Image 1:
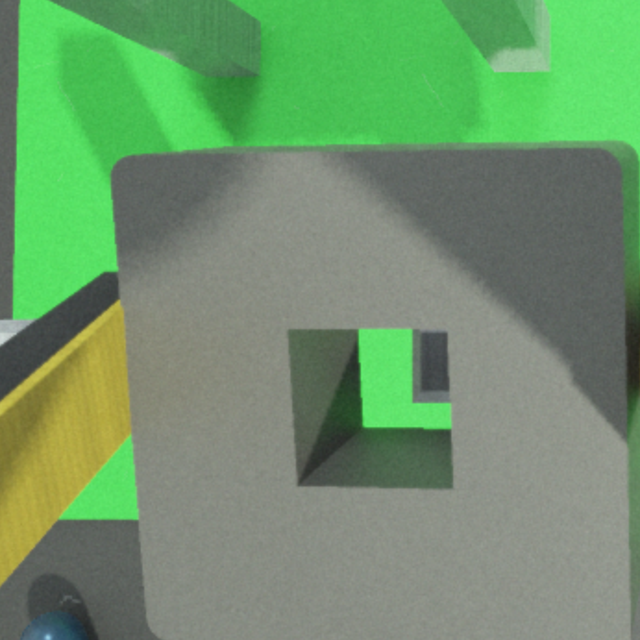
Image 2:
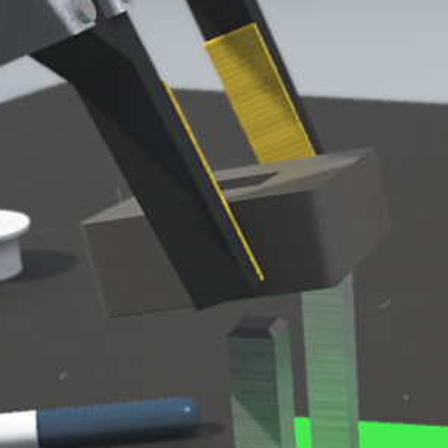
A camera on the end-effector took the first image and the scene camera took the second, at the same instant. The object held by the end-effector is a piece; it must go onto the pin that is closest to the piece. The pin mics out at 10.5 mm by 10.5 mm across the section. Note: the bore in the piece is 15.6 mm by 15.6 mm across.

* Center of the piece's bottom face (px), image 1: (426, 361)
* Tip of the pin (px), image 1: (450, 361)
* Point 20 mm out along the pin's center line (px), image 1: (412, 372)
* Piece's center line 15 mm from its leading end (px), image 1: (384, 397)
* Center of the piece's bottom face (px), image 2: (256, 272)
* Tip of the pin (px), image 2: (256, 322)
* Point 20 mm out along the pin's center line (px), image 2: (249, 231)
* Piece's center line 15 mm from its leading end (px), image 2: (240, 202)
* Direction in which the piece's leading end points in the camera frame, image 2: [0.17, 0.93, 0.33]
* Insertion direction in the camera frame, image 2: [0.00, 0.91, 0.41]
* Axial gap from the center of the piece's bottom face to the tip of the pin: 11.1 mm
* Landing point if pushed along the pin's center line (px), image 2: (260, 321)
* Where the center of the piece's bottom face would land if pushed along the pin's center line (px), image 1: (446, 355)
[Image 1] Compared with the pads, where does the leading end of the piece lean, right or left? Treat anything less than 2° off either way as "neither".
Right
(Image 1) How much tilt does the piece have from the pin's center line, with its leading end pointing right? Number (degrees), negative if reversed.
4
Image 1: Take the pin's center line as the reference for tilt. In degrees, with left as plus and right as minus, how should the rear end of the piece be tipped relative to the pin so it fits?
-4°
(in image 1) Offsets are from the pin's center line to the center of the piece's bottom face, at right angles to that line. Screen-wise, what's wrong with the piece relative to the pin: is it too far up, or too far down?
It's too far up on the screen.
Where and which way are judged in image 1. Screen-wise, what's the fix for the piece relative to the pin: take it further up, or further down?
Take it further down on the screen.
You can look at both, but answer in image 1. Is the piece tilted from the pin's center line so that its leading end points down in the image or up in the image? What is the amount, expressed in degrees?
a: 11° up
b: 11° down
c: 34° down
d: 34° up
a
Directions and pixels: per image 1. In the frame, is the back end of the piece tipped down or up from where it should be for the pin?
down
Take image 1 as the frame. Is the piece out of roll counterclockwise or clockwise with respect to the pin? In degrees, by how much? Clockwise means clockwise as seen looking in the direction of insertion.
0°
